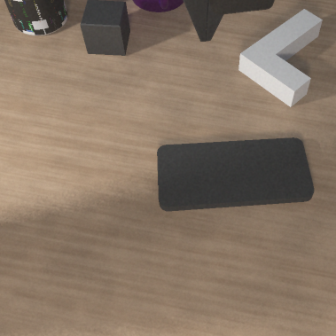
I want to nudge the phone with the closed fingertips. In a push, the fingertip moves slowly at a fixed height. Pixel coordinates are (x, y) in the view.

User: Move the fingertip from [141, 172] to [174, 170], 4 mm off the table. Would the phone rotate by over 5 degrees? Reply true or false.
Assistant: false
